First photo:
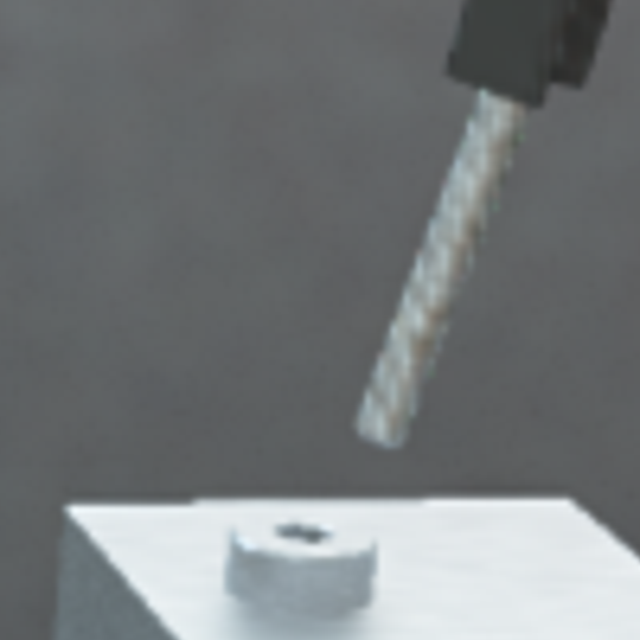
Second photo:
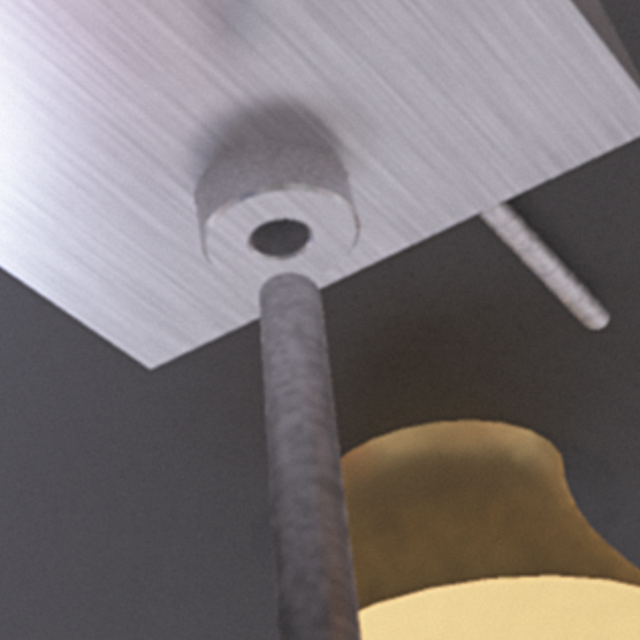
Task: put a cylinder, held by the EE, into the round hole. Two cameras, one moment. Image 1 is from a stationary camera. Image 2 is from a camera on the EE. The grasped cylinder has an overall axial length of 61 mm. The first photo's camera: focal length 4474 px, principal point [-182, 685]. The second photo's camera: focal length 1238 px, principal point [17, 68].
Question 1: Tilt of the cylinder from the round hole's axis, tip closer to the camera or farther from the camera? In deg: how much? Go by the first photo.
closer, 2 degrees
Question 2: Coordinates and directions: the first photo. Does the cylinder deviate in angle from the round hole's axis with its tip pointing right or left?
left
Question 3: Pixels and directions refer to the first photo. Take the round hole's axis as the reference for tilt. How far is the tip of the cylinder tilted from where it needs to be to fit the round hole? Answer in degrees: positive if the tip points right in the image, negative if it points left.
-15°
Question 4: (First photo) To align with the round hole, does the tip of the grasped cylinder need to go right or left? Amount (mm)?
left, 6.0 mm
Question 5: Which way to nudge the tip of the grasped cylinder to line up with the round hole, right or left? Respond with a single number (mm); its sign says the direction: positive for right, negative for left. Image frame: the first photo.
-6.0
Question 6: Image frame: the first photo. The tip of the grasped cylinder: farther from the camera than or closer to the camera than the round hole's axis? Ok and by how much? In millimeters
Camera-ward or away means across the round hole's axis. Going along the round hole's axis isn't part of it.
closer, 0.5 mm
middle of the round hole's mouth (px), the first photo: [303, 532]
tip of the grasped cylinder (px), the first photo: [376, 439]
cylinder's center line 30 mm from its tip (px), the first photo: [490, 142]
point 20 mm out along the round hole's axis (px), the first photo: [324, 330]
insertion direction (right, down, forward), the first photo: [-0.06, 0.94, 0.34]
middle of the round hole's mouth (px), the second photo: [280, 239]
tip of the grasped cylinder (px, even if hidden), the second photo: [289, 290]
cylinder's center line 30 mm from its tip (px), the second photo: [317, 608]
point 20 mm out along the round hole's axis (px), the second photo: [319, 436]
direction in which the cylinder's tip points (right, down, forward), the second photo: [0.13, -0.50, 0.86]
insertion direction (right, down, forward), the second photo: [0.00, -0.68, 0.73]
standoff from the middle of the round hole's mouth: 10.0 mm
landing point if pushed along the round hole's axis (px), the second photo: [270, 198]
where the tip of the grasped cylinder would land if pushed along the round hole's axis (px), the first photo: [366, 540]
